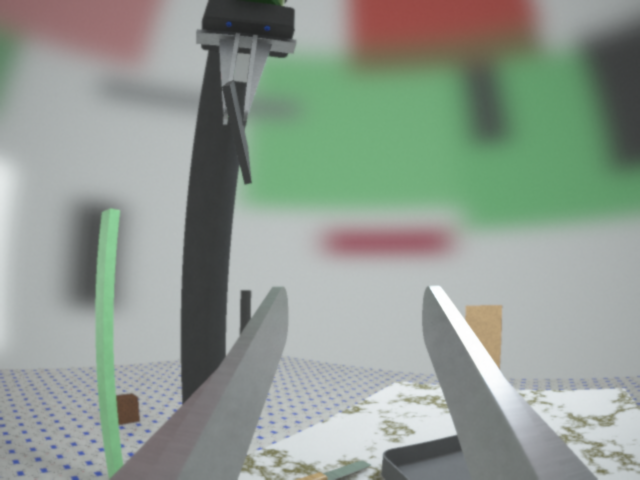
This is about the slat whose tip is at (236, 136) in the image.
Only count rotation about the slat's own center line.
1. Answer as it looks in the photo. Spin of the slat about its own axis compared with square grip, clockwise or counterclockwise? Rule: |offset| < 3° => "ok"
counterclockwise
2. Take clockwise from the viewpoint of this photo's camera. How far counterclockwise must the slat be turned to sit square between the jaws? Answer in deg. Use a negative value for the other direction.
-18
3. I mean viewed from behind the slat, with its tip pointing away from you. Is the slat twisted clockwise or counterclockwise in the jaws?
clockwise
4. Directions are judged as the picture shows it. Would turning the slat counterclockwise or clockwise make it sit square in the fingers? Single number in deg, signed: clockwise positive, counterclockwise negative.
18
